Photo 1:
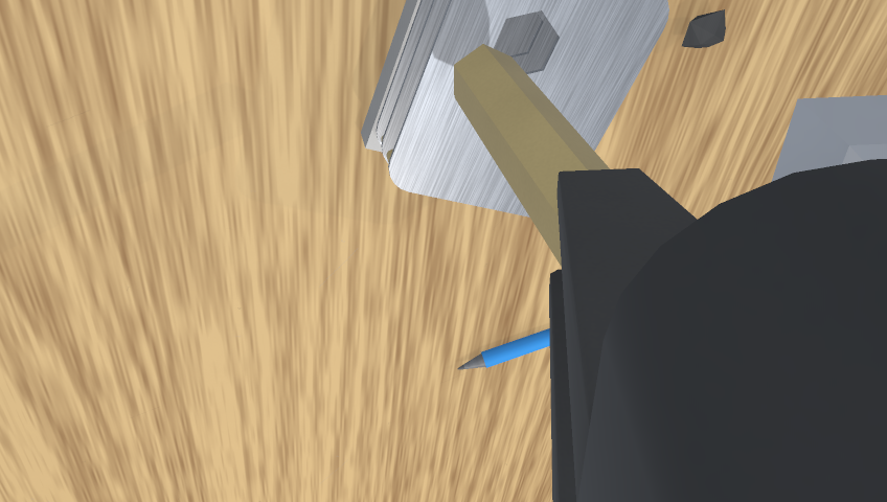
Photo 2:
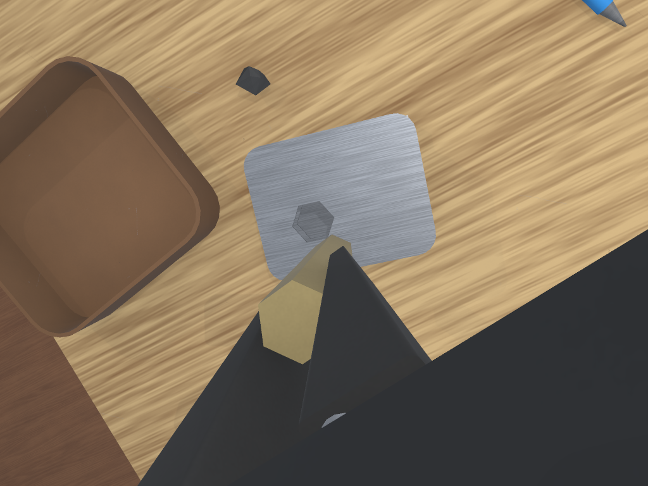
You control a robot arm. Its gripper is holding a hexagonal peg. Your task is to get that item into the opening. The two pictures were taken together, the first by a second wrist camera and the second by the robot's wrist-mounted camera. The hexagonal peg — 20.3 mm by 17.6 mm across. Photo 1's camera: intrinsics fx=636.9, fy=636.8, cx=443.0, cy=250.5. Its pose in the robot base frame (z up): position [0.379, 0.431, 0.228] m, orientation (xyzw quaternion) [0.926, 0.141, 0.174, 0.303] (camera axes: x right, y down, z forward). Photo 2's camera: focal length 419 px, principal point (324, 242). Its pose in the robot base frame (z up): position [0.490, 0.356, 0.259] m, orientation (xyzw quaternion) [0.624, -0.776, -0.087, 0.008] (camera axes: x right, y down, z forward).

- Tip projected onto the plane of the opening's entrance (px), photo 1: (468, 56)
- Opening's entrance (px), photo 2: (313, 221)
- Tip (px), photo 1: (482, 77)
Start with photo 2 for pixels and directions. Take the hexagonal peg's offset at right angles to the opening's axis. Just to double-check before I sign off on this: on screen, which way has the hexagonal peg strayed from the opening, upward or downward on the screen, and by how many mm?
Downward, 14.5 mm
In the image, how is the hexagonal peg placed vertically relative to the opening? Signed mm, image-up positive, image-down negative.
-14.5 mm
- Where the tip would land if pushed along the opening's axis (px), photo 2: (336, 249)
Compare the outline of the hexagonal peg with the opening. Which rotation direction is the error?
Counterclockwise
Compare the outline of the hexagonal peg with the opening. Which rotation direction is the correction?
Clockwise
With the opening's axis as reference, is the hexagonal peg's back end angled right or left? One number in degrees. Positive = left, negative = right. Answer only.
0
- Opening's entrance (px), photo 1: (525, 45)
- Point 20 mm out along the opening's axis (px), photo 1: (548, 70)
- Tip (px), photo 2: (334, 254)
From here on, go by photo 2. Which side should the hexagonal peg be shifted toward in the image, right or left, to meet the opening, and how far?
Left, 12.3 mm
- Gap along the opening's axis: 16.1 mm
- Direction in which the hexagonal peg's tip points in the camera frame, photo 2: [0.10, -0.12, 0.99]
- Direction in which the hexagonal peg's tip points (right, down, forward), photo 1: [-0.26, -0.62, 0.74]
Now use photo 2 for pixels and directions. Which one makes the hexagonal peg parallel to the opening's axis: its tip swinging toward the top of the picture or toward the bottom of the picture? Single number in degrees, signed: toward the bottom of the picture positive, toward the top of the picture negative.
-2
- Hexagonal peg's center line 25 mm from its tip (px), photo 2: (329, 263)
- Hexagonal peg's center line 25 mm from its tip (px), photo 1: (511, 115)
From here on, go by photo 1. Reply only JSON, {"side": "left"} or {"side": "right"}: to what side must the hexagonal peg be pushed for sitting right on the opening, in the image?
{"side": "right"}
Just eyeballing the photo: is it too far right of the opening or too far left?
It's too far left.
